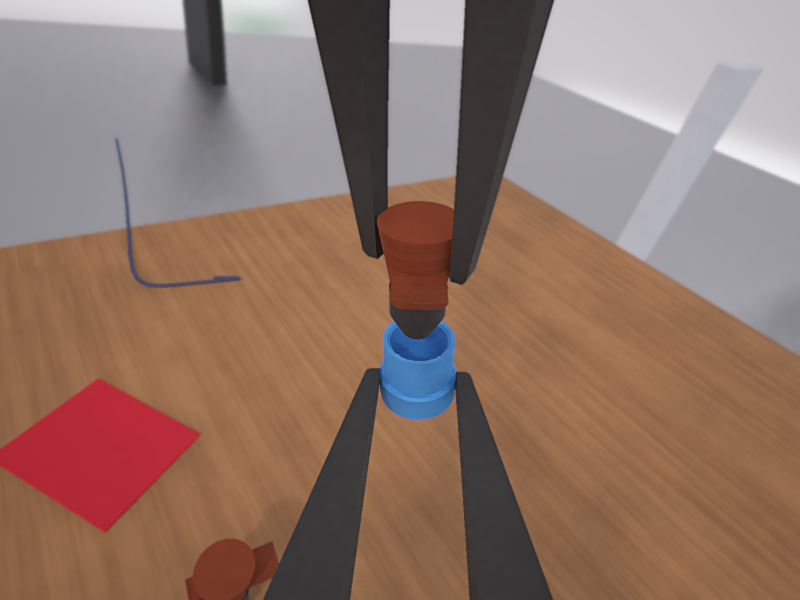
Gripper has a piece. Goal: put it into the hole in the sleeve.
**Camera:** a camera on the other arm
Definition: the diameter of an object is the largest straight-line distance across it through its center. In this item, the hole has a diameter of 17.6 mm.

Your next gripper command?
Move the piece 0.8 mm to the right and 1.5 mm away from the viewer. Then slide it straight in.
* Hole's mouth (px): [419, 338]
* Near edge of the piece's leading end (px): [416, 339]
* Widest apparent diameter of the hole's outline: 58 px
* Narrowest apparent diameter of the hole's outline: 40 px
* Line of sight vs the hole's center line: 47°
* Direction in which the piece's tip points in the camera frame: [-0.01, 0.78, 0.63]
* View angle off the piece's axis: 48°
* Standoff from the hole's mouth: 4.9 mm
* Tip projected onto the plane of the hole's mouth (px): [416, 341]
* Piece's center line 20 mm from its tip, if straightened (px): [418, 272]
